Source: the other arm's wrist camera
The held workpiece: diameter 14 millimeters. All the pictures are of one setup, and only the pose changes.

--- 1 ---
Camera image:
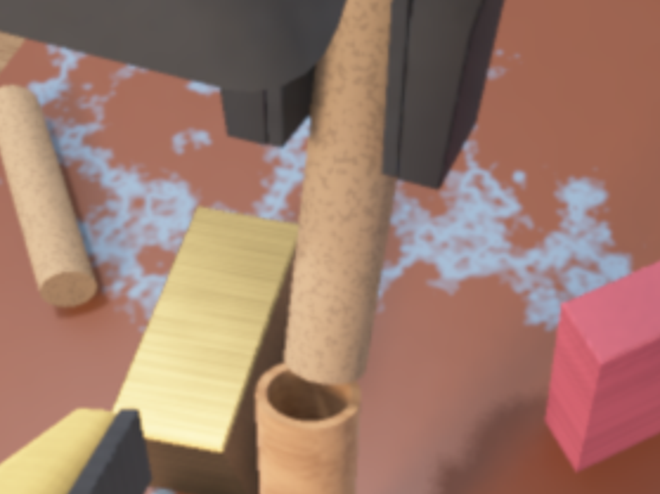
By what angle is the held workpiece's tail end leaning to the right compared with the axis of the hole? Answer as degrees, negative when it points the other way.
+6

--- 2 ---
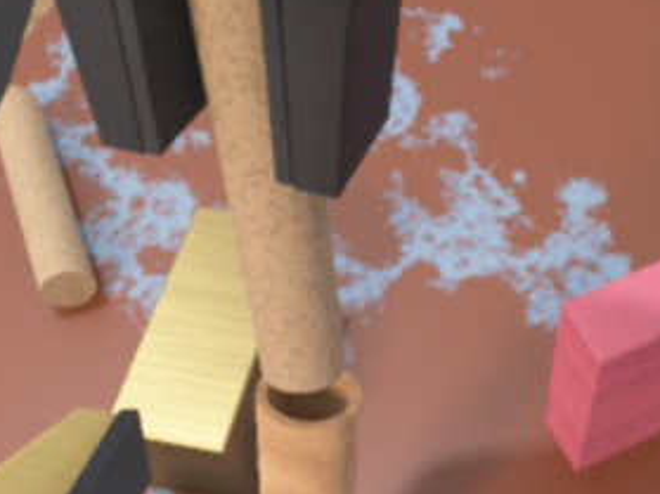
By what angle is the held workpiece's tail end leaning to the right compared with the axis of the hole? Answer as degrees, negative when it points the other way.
-7

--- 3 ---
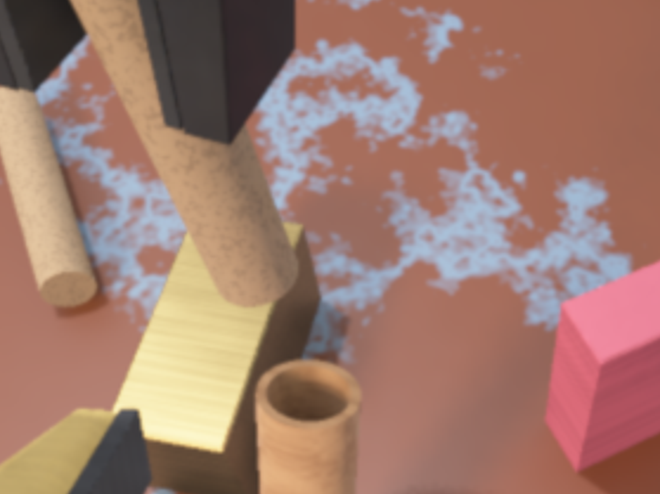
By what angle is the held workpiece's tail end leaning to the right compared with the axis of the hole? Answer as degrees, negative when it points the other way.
-15

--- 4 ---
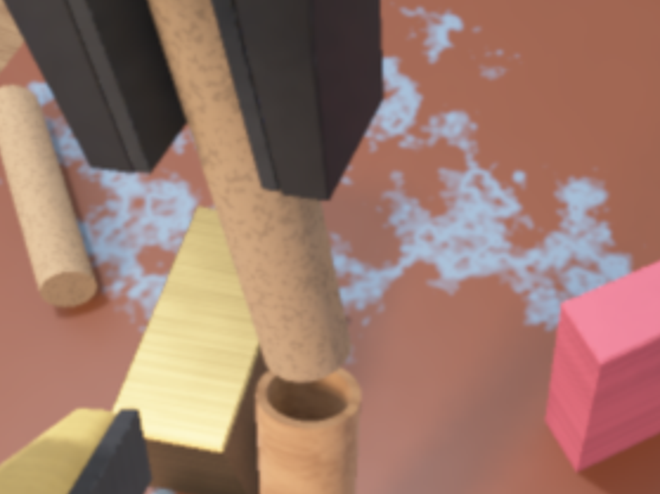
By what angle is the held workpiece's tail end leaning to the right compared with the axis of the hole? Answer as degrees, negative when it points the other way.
-11

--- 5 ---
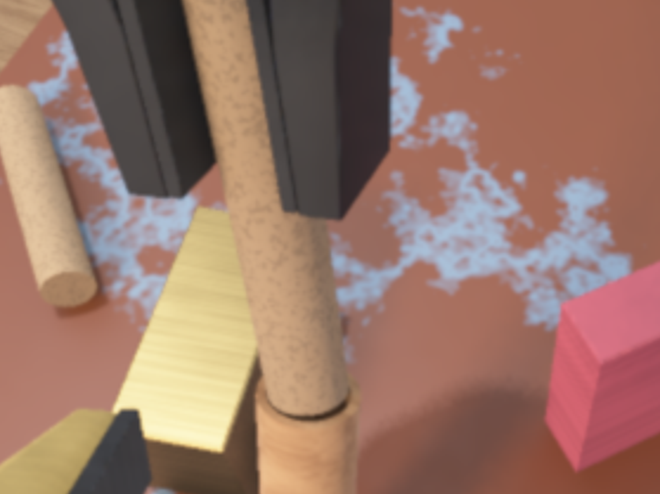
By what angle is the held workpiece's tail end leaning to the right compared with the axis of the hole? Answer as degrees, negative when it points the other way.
-8

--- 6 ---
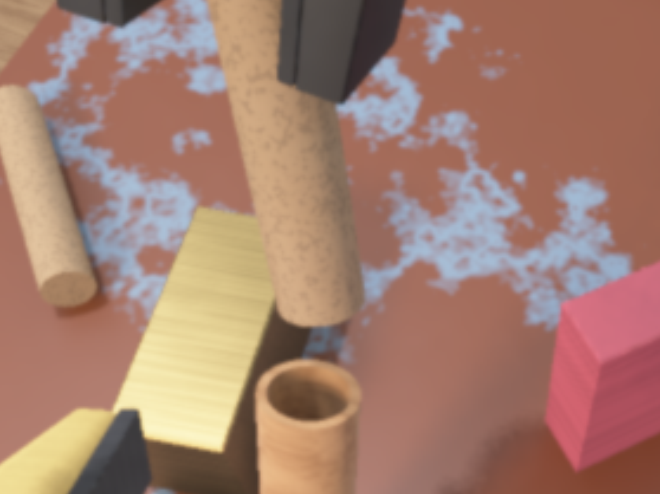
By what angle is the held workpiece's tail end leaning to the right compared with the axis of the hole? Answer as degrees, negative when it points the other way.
-10
